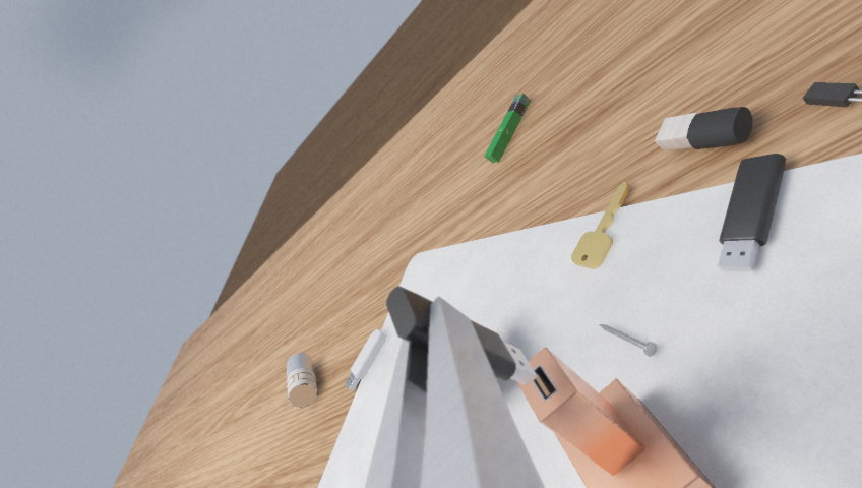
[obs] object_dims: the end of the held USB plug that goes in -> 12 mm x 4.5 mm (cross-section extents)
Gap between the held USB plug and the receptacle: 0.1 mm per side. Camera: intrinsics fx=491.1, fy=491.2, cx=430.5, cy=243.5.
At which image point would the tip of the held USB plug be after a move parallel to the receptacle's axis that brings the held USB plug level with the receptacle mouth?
[542, 382]

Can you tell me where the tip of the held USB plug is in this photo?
[523, 367]

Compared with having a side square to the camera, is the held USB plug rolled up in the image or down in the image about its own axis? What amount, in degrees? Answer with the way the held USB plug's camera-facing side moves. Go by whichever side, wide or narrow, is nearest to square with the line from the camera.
Down, 29 deg

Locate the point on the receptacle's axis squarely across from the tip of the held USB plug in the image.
[523, 367]

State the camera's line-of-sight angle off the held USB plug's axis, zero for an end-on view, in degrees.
40 deg

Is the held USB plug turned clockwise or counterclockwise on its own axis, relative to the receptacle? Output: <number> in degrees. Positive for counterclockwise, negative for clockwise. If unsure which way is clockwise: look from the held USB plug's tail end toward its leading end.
-3

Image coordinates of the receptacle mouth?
[542, 382]

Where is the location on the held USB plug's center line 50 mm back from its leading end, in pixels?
[407, 314]

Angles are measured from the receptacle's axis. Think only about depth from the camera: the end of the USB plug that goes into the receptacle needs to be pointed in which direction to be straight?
Toward the camera

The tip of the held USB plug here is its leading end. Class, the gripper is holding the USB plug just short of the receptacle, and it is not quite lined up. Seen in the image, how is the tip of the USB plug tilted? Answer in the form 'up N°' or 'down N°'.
up 10°

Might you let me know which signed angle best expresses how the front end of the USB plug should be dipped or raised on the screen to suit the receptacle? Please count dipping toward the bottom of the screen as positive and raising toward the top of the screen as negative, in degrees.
+10°

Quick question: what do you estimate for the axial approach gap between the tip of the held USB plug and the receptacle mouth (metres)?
0.0106 m

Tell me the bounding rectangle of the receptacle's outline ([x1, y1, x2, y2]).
[529, 365, 556, 400]

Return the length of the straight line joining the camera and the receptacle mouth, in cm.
17.1 cm

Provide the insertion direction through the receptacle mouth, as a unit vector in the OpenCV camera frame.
[0.67, 0.58, 0.46]

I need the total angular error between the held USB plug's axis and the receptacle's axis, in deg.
12 deg
